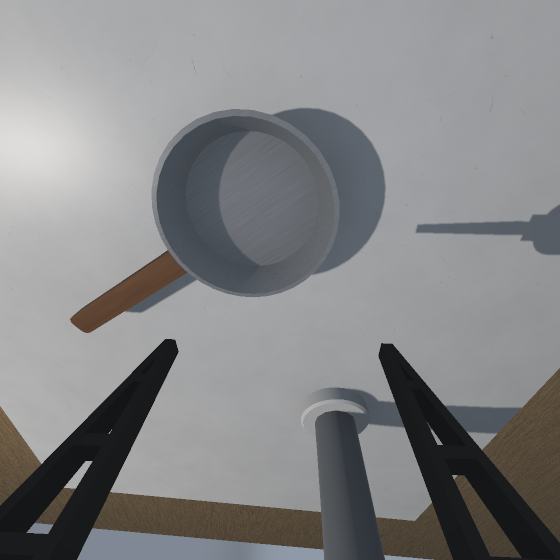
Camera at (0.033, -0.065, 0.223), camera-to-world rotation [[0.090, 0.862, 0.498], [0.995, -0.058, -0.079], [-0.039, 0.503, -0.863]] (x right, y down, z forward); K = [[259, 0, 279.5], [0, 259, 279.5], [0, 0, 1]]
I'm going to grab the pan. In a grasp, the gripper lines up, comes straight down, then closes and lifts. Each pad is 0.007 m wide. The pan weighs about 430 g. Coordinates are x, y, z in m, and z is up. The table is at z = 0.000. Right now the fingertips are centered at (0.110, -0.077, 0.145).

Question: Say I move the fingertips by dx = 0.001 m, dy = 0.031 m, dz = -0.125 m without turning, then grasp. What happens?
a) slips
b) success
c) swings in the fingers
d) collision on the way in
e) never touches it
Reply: c

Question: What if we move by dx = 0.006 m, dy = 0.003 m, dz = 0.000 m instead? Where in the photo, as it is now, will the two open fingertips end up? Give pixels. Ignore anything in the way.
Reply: (187, 356) and (384, 360)

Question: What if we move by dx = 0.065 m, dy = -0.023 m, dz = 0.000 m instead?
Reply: (170, 434) and (323, 439)
